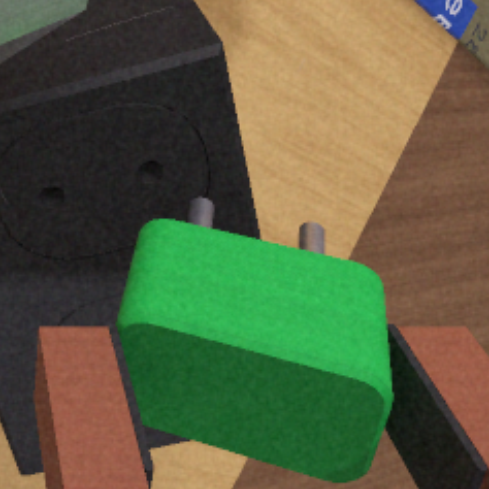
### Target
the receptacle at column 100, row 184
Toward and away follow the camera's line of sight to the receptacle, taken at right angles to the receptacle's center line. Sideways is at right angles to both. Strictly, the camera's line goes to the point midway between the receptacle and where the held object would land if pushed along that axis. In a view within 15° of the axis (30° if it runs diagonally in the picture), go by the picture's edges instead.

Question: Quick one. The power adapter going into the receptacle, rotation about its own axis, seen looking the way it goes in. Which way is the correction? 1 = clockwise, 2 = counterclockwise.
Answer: 2
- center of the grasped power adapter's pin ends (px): (256, 217)
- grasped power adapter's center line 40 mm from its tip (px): (239, 392)
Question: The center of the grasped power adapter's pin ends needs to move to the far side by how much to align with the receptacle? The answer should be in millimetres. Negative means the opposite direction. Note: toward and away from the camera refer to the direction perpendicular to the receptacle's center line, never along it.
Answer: -14
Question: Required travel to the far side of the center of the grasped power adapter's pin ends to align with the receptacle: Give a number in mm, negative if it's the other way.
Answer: -14
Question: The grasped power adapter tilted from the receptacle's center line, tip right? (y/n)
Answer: yes
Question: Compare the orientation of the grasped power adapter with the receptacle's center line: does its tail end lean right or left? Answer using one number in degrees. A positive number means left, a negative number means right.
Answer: 21
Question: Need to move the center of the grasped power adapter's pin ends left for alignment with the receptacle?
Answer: yes
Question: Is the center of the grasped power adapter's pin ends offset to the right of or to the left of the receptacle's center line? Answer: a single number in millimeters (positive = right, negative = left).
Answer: 24
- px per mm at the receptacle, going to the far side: 4.4
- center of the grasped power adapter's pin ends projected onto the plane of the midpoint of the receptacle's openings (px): (244, 195)
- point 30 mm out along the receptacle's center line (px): (134, 296)
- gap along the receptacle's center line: 7 mm
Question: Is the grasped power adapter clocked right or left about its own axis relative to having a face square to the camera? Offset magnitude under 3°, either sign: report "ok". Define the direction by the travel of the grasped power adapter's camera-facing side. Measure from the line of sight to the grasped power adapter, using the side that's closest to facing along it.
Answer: right
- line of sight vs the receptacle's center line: 37°
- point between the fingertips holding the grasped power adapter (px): (243, 359)
